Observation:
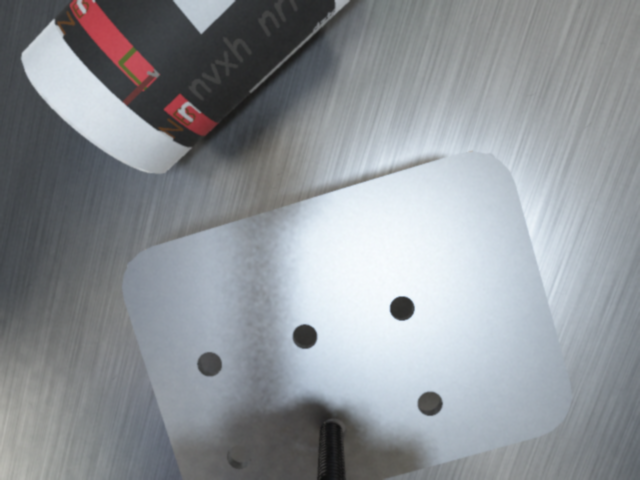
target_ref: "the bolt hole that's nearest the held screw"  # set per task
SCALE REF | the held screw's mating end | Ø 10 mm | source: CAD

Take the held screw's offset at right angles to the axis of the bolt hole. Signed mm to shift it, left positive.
-1.1 mm
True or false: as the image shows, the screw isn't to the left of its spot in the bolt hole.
False
